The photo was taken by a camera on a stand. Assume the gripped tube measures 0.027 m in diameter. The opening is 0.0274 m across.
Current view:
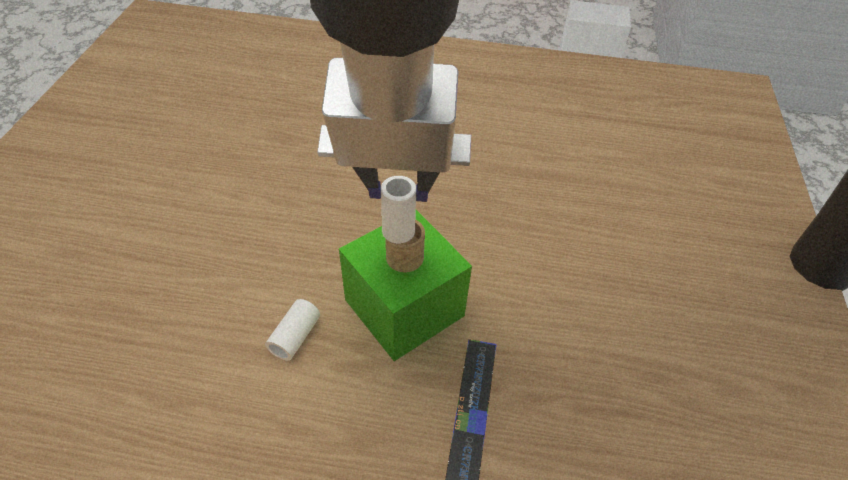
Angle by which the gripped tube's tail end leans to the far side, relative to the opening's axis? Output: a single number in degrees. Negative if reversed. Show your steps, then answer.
Bottom at (398, 230)
50 mm back along its center line: (398, 187)
If it were straight, that would be at (398, 187)
The difference has a component of 0.0 px to the far side
At about 0.93 px/mm, that's 0.0 / 0.93 = 0.0 mm
Its tail end leans asin(0.0 / 50) = 0° that way
So: 0
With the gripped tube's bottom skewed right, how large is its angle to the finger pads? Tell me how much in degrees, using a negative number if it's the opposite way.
0
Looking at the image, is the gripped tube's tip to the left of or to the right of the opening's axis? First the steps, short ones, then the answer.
Bottom at (398, 230), opening at (405, 232)
Gap along the axis ≈ 1.1 mm
Pushed straight in, it lands at (398, 231)
Its miss has a component of 6.6 px left
Scale that way ≈ 1.21 px/mm
Offset = 6.6 / 1.21 = 5.5 mm
So: Left
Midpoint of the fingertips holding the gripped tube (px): (398, 196)
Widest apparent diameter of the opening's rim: 33 px
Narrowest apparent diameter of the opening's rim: 25 px
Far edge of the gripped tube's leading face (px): (398, 218)
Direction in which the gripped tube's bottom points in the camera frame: [-0.04, 0.64, 0.77]
